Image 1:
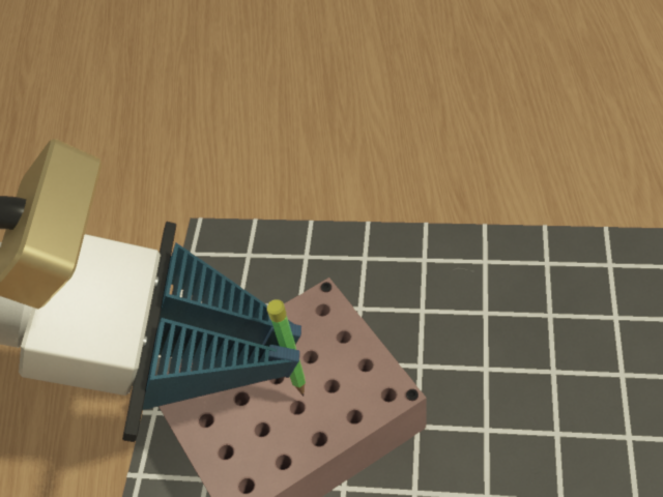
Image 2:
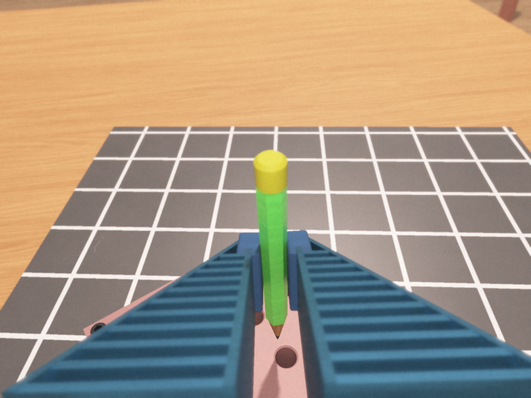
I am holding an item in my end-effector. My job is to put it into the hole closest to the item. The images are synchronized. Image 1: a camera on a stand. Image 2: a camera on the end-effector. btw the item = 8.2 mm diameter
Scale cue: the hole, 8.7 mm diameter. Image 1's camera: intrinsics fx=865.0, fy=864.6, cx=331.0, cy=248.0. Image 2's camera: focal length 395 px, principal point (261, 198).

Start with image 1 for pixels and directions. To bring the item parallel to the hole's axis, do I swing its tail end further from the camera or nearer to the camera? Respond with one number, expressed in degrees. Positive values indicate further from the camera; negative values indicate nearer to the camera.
-1

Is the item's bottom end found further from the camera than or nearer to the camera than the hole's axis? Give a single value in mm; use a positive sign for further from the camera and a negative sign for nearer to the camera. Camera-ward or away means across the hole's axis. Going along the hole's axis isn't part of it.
1.9

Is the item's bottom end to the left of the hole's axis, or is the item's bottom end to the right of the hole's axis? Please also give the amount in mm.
right, 4.7 mm

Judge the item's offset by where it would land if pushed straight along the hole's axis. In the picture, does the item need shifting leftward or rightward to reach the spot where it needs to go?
It needs shifting leftward.

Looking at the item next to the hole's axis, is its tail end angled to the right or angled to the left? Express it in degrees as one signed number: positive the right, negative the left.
-1
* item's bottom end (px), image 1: (303, 395)
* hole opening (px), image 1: (297, 407)
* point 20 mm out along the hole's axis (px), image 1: (292, 390)
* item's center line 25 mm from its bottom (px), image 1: (296, 373)
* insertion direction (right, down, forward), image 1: [0.09, 0.59, 0.80]
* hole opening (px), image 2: (286, 356)
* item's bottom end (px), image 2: (277, 338)
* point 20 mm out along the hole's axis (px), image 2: (286, 331)
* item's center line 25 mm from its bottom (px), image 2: (276, 304)
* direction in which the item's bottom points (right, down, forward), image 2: [0.05, 0.72, 0.69]
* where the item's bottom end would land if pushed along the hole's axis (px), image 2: (277, 347)
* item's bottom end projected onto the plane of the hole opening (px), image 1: (304, 402)
